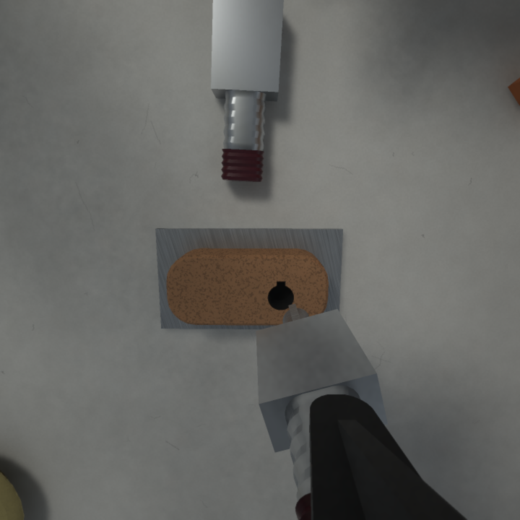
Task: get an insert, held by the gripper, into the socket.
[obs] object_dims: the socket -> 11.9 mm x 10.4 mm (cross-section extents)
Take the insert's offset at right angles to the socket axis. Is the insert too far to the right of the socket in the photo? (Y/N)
Y
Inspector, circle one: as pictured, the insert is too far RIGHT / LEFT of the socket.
Right
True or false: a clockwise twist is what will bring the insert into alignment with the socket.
True
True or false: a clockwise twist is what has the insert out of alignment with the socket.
False
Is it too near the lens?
No
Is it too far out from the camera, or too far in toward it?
Too far out from the camera, 3 mm.
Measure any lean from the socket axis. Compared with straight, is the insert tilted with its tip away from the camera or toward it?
It's tilted with its tip toward the camera.
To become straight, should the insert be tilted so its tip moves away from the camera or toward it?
It should be tilted so its tip moves away from the camera.
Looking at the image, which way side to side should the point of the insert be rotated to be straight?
Right
